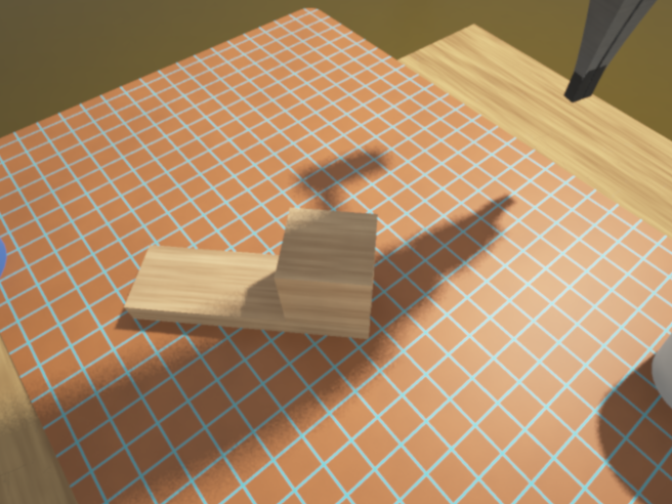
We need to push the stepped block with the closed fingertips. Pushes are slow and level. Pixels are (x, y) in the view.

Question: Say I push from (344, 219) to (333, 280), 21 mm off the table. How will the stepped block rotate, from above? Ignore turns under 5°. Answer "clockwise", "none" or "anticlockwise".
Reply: clockwise
